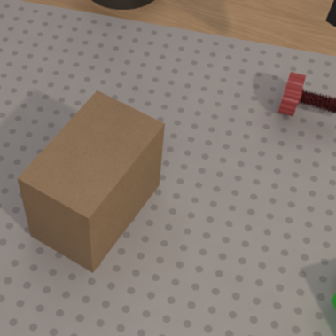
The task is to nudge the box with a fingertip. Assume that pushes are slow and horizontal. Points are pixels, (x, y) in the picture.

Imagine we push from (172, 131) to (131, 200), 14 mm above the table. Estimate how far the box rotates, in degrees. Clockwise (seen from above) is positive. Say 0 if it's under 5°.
36
